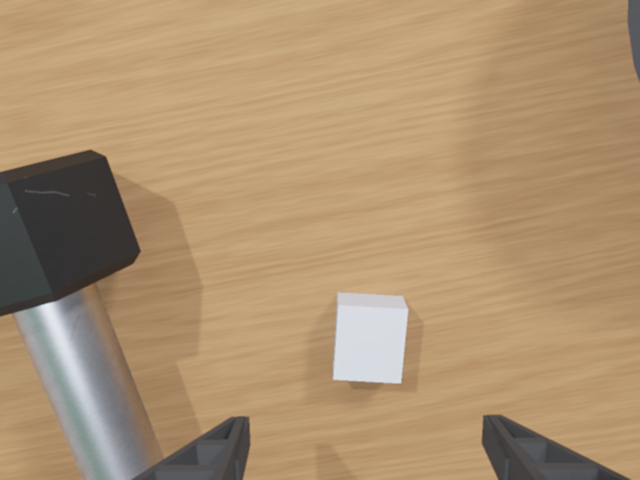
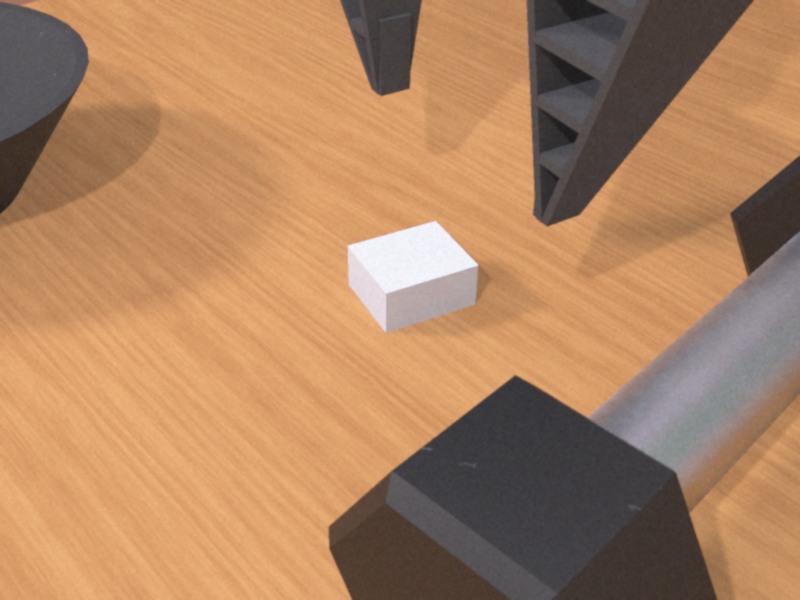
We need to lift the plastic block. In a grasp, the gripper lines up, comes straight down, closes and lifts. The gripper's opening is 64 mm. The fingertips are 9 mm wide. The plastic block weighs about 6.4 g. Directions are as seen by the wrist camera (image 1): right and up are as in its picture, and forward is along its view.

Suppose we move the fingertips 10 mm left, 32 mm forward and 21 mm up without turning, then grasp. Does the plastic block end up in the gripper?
Yes
